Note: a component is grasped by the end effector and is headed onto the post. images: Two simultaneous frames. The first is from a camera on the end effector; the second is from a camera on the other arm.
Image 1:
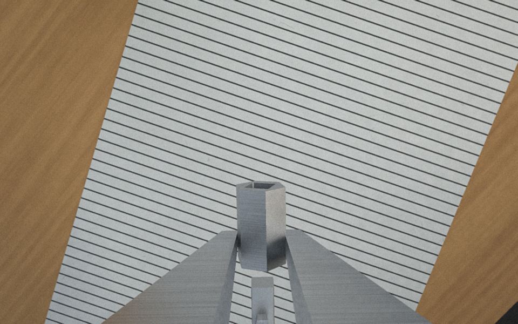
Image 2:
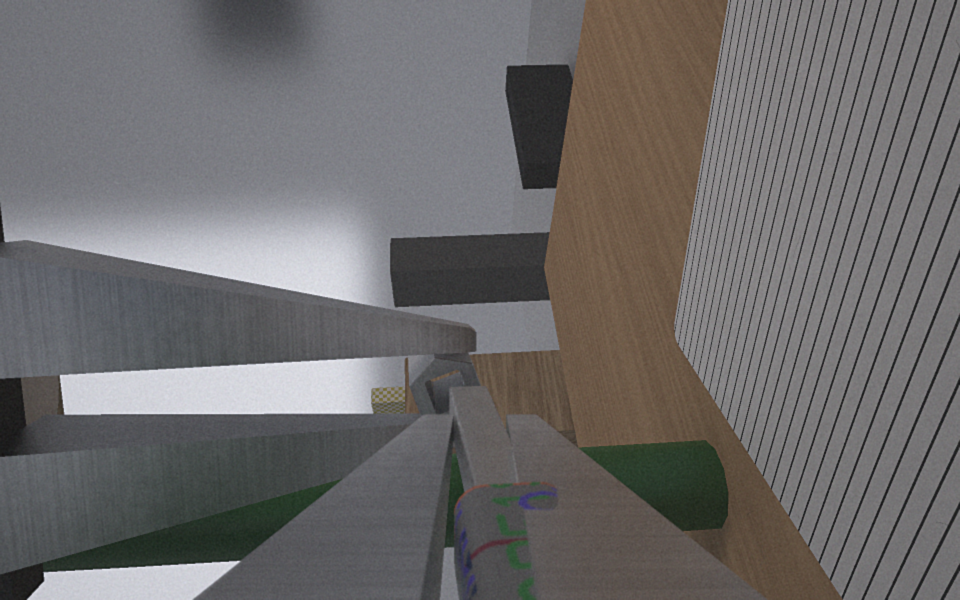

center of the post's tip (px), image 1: (262, 282)
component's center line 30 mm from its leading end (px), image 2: (441, 363)

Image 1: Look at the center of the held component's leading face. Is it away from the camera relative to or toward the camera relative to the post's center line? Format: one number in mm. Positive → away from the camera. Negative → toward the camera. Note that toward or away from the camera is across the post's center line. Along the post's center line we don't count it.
-4
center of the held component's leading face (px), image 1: (261, 260)

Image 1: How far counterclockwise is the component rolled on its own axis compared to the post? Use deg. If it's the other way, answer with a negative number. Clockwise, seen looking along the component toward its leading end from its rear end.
-19

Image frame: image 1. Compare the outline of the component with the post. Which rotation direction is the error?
Clockwise
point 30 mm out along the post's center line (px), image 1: (261, 213)
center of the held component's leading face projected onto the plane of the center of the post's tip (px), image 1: (262, 287)
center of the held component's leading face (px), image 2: (447, 392)
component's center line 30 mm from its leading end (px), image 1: (260, 188)
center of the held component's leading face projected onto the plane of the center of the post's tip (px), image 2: (450, 406)
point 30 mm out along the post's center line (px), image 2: (458, 372)
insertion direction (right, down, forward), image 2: [0.12, 0.16, -0.98]
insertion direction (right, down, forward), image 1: [0.02, 0.99, 0.14]

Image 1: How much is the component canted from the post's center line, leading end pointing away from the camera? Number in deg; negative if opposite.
0
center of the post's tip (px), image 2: (468, 404)
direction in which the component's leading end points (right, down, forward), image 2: [0.12, 0.16, -0.98]

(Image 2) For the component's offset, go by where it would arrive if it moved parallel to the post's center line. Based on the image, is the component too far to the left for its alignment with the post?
Yes

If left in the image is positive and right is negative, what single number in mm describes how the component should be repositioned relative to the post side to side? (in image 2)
-4 mm
